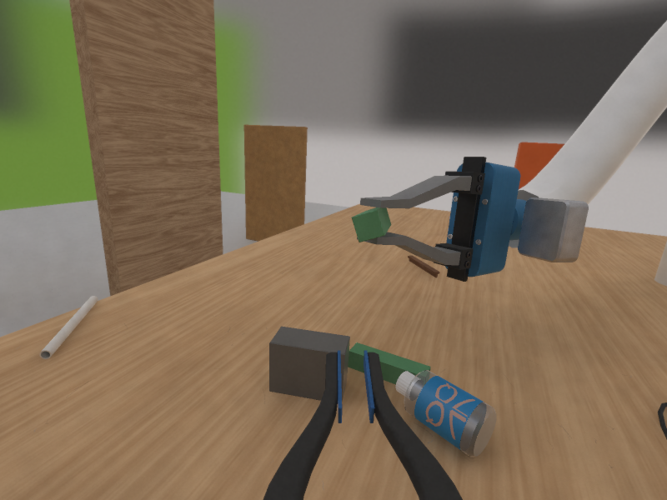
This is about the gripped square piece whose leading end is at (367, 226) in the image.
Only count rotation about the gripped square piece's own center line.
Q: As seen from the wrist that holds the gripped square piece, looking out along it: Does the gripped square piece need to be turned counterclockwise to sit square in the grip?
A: Yes
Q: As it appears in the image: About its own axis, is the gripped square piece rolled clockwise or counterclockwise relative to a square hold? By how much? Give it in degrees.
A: Counterclockwise, 22°
